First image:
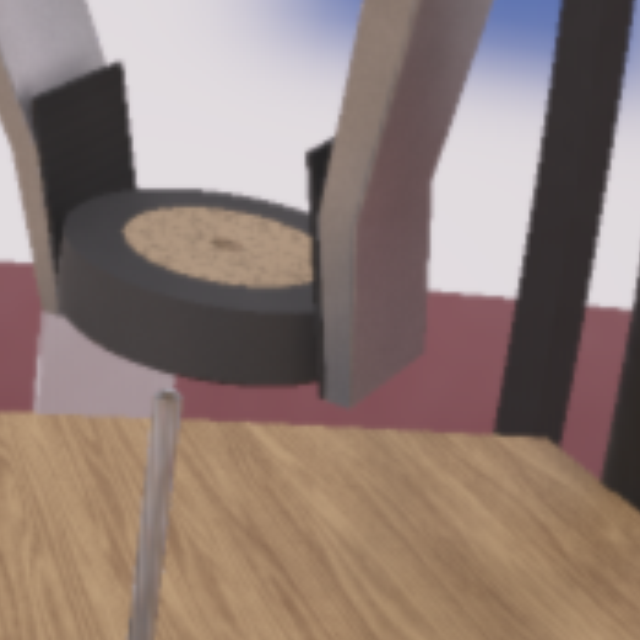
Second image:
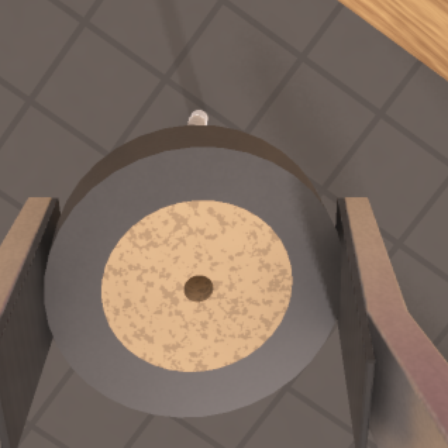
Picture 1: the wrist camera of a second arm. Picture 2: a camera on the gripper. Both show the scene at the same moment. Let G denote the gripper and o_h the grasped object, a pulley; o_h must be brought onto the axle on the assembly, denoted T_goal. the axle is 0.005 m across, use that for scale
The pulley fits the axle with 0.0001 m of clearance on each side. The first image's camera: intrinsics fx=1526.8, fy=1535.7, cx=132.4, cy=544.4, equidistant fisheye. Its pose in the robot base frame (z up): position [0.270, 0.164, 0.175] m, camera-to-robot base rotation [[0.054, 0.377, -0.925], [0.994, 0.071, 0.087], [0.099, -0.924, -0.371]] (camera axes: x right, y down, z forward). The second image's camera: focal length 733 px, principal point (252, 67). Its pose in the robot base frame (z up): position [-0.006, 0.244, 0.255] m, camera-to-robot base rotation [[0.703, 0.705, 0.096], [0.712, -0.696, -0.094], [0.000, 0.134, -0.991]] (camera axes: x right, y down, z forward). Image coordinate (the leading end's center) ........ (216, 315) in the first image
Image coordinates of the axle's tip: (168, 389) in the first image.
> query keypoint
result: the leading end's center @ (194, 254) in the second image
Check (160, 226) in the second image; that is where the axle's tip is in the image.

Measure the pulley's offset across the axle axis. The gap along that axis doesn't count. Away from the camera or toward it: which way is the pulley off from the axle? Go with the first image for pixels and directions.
toward
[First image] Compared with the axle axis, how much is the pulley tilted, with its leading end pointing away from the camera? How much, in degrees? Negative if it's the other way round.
9.9
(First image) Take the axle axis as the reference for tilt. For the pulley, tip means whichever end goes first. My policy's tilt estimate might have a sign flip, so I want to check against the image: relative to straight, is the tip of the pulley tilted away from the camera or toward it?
The tip is tilted away from the camera.
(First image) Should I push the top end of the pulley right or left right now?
Left
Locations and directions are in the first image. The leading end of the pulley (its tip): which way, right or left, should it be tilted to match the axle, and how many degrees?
Right, 2.3°
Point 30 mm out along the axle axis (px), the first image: (188, 216)
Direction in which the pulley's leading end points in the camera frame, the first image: [-0.13, 0.84, 0.53]
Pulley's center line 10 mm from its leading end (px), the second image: (197, 281)
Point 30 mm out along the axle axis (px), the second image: (139, 286)
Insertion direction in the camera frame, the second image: [0.00, -0.13, 0.99]
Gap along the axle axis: 15 mm
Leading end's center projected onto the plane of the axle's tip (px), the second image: (199, 227)
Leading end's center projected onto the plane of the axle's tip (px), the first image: (206, 402)
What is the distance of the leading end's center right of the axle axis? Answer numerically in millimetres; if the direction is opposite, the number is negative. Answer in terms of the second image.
8
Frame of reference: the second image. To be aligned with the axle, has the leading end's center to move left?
Yes
